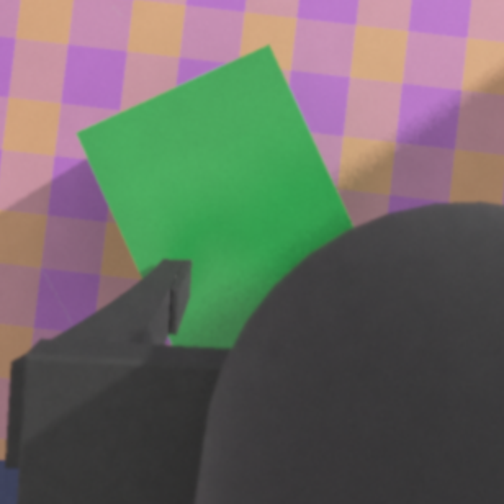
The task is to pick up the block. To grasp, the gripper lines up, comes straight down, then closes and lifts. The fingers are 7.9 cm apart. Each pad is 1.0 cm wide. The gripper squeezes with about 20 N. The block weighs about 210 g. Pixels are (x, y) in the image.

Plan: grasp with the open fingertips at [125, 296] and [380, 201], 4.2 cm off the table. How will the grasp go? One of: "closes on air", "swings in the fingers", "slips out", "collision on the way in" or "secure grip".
secure grip
